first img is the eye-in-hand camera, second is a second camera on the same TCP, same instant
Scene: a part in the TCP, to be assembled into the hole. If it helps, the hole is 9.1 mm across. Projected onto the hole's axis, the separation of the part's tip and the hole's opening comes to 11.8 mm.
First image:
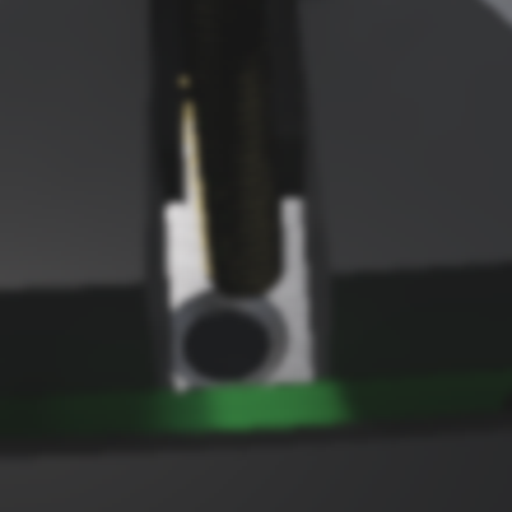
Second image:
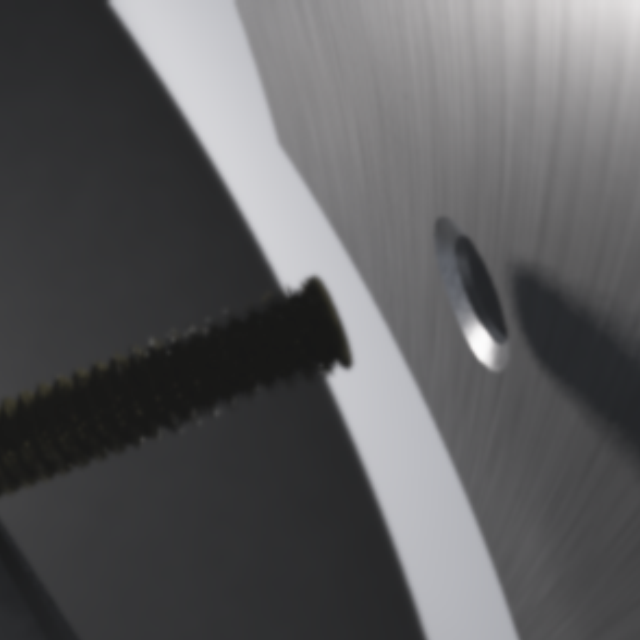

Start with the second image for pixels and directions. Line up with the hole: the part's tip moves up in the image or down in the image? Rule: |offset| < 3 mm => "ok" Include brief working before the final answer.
Tip at [335, 320], hole at [470, 294]
Gap along the axis ≈ 11.8 mm
Pushed straight in, it lands at [466, 269]
Its miss has a component of 24.0 px up in the image
Scale that way ≈ 13.1 px/mm
Offset = 24.0 / 13.1 = 1.8 mm
So: ok
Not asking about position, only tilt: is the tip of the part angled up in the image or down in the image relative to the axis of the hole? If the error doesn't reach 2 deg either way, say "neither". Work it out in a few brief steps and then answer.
Tip at [335, 320]
20 mm back along its center line: [101, 410]
If it were straight, that would be at [101, 412]
The difference has a component of 2.5 px up in the image
At about 12.59 px/mm, that's 2.5 / 12.59 = 0.2 mm
Its rear end leans asin(0.2 / 20) = 1° that way, so its tip points down in the image
So: neither
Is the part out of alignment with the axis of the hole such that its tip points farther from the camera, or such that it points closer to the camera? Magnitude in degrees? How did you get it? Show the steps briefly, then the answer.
Tip at [335, 320]
20 mm back along its center line: [101, 410]
If it were straight, that would be at [101, 412]
The difference has a component of 1.0 px farther from the camera
At about 2.04 px/mm, that's 1.0 / 2.04 = 0.5 mm
Its rear end leans asin(0.5 / 20) = 1° that way, so its tip points closer to the camera
So: 1 deg closer
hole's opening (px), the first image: [225, 338]
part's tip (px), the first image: [245, 269]
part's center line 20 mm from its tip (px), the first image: [234, 132]
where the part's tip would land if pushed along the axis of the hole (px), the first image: [249, 336]
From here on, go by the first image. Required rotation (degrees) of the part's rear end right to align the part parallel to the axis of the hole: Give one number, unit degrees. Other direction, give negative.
+1
